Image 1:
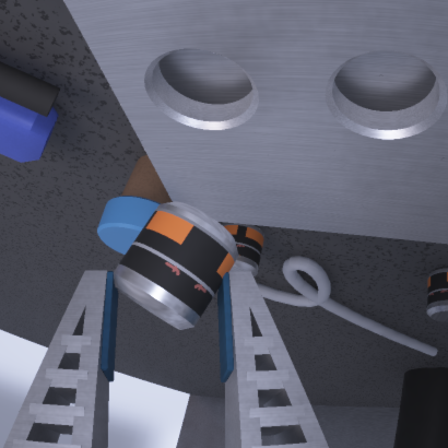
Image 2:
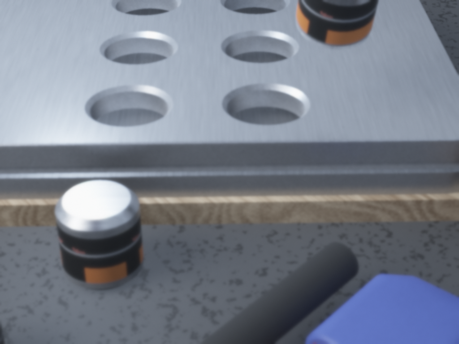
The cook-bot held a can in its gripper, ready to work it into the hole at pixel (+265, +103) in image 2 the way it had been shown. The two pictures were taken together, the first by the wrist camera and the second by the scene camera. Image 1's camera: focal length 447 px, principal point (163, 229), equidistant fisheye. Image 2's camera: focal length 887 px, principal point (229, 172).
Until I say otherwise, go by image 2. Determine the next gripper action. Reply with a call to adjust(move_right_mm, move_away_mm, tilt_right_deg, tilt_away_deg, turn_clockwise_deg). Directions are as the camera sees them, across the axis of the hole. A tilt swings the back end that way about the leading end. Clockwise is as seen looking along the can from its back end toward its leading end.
adjust(-17.3, -2.9, -5, 20, 0)
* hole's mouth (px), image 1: (200, 92)
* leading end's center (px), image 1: (202, 224)
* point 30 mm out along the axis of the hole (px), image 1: (164, 216)
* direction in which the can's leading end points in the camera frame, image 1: [0.55, -0.81, 0.20]
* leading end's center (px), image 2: (332, 28)
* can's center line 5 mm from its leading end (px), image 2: (335, 14)
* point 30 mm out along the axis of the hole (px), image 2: (267, 1)
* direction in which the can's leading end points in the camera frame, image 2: [-0.05, 0.60, 0.80]
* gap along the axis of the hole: 21.8 mm
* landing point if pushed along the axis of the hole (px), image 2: (328, 100)
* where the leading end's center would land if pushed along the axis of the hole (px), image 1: (222, 144)
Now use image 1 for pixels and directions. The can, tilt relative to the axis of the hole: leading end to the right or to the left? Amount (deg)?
18° right
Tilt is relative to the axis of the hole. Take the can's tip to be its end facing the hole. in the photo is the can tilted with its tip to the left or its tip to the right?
right
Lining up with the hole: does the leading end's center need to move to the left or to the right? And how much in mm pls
7.6 mm left
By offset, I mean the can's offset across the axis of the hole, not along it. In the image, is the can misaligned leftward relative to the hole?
No
